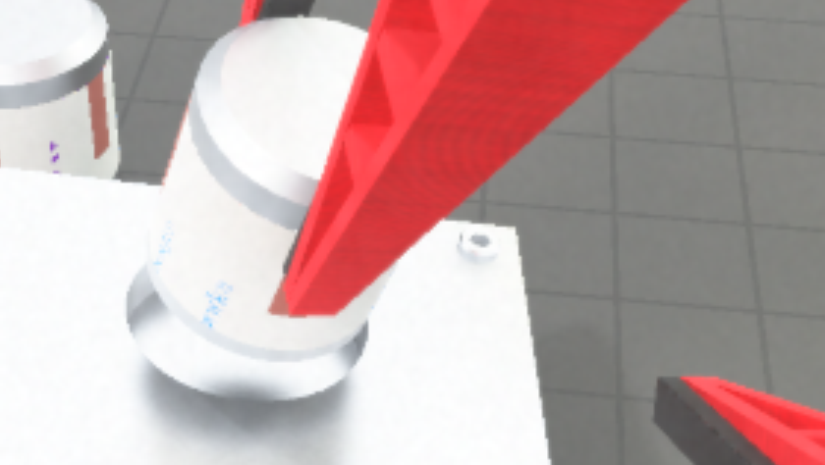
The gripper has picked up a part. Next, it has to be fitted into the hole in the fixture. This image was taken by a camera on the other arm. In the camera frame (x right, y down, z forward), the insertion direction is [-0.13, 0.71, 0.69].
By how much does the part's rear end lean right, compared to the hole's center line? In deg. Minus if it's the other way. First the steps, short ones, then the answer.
Leading end at [257, 275]
20 mm back along its center line: [306, 161]
If it were straight, that would be at [279, 136]
The difference has a component of 30.0 px right
At about 9.32 px/mm, that's 30.0 / 9.32 = 3.2 mm
Its rear end leans asin(3.2 / 20) = 9° that way, so its leading end points left
Answer: 9
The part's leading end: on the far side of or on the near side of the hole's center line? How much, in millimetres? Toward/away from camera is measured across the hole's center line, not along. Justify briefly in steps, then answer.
Leading end at [257, 275], hole at [247, 313]
Gap along the axis ≈ 6.8 mm
Pushed straight in, it lands at [250, 317]
Its miss has a component of 3.7 px to the near side
Scale that way ≈ 5.57 px/mm
Offset = 3.7 / 5.57 = 0.7 mm
Answer: Near side, 0.7 mm
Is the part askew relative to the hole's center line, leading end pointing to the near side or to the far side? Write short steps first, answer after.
Leading end at [257, 275]
20 mm back along its center line: [306, 161]
If it were straight, that would be at [279, 136]
The difference has a component of 16.5 px to the near side
At about 5.48 px/mm, that's 16.5 / 5.48 = 3.0 mm
Its rear end leans asin(3.0 / 20) = 9° that way, so its leading end points to the far side
Answer: Far side
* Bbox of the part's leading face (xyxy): [158, 198, 352, 357]
